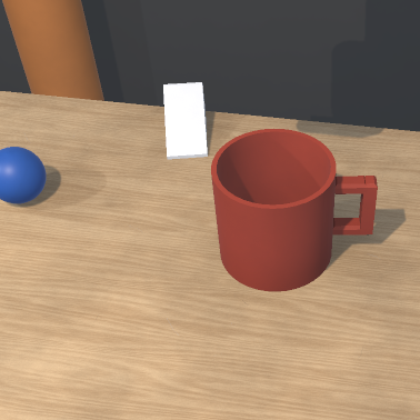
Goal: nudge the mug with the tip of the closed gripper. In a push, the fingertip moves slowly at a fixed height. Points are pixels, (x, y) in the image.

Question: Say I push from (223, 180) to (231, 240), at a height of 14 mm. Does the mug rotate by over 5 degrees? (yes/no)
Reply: yes
